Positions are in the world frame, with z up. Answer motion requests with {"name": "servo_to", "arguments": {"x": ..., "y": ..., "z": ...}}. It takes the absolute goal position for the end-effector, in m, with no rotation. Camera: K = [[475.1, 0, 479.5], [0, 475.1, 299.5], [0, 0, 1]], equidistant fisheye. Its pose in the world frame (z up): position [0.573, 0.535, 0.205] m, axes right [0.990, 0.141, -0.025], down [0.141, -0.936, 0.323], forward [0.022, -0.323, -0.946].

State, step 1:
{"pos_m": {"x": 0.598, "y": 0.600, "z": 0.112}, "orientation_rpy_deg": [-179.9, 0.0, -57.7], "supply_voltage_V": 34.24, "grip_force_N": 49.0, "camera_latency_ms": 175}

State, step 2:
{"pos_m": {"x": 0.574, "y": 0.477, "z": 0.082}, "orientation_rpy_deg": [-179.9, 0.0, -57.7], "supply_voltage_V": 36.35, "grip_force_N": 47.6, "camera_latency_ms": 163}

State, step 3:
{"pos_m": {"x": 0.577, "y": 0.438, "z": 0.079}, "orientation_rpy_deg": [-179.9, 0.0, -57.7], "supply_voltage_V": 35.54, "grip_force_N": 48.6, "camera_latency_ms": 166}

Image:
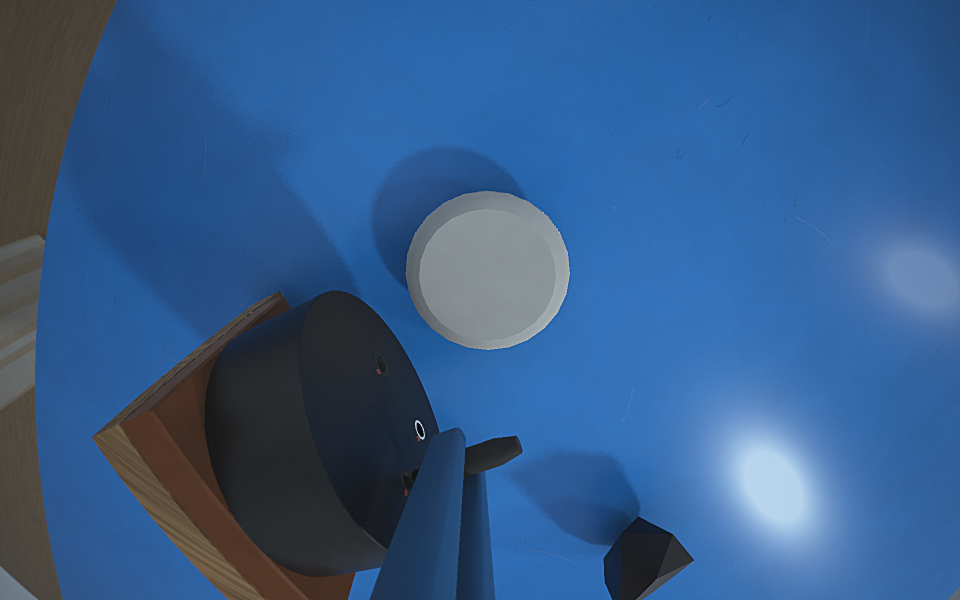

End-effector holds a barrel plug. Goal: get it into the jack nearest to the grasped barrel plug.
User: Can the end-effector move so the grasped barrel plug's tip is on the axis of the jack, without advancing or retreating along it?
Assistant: {"name": "servo_to", "arguments": {"x": 0.577, "y": 0.438, "z": 0.079}}
